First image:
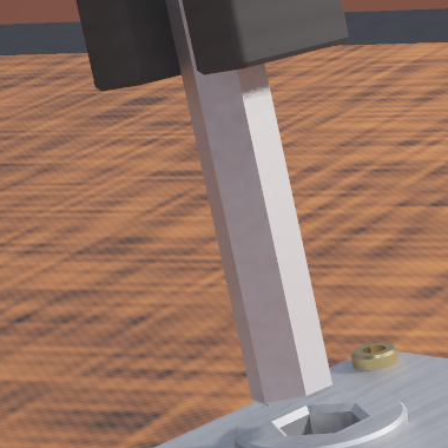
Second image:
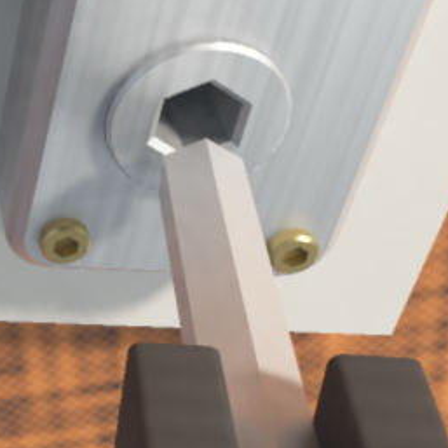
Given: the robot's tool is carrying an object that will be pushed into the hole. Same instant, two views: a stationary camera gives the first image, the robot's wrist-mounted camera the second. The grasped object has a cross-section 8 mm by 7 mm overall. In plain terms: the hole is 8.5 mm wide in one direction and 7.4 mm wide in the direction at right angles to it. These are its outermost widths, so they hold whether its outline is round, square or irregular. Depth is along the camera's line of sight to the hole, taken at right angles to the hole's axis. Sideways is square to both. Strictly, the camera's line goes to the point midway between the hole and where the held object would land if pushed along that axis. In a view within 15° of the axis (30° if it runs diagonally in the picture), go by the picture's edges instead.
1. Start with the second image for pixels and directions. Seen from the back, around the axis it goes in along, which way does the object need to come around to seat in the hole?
Clockwise
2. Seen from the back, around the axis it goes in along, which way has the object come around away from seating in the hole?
Counterclockwise
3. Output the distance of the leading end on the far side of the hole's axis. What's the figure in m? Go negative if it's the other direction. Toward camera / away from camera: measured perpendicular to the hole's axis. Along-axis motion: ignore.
0.003
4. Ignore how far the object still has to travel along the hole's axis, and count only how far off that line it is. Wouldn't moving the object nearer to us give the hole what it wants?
Yes
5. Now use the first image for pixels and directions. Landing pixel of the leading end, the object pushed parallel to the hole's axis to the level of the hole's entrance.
[297, 429]
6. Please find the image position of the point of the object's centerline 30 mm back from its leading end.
[227, 91]
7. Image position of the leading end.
[293, 396]
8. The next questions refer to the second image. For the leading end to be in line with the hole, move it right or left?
Right
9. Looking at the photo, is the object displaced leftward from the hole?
Yes
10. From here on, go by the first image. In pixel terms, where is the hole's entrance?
[320, 419]
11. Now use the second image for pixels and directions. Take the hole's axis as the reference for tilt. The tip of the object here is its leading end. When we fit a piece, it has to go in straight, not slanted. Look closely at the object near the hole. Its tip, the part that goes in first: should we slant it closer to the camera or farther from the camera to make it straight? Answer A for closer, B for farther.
A
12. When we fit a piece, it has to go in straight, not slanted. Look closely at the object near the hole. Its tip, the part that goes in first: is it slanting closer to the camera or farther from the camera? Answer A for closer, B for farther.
B
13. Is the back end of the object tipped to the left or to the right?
left
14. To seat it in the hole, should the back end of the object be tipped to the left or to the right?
right
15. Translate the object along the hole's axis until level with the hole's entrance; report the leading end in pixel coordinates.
[190, 150]
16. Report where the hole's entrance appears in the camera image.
[199, 124]
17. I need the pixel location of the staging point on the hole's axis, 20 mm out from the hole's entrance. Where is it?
[263, 272]
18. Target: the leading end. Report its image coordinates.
[199, 172]
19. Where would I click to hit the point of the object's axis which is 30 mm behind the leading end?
[249, 409]
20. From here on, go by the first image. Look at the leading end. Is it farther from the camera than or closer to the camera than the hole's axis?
Closer
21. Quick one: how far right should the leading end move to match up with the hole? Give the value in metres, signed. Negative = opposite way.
0.002
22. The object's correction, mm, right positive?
2 mm
